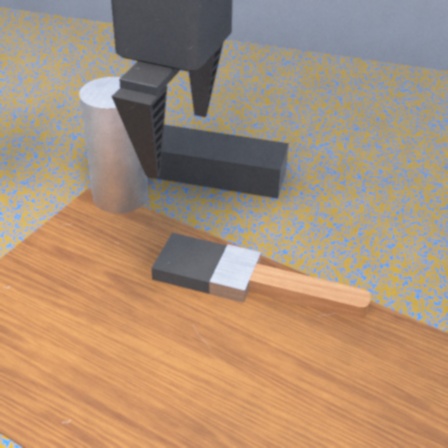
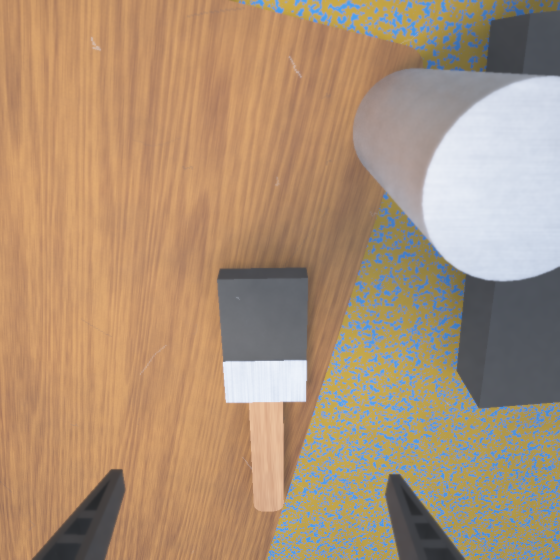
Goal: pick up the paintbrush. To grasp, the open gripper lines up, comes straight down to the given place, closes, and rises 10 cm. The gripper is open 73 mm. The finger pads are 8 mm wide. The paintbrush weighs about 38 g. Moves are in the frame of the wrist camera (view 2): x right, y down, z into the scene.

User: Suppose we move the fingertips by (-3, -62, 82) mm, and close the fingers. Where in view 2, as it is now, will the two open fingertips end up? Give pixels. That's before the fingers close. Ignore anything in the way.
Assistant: (178, 265) and (338, 270)

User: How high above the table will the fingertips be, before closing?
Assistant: 10 mm

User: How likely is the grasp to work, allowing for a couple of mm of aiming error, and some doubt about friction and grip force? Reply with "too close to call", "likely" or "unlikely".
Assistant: unlikely
